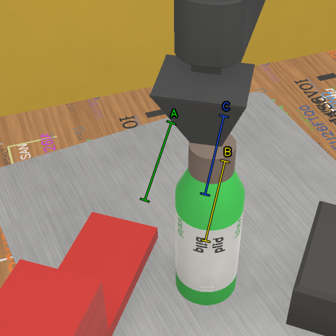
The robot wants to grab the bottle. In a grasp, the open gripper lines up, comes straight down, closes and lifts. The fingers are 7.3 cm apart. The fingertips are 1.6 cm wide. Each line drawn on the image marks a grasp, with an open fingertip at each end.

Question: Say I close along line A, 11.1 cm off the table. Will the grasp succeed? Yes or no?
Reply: No
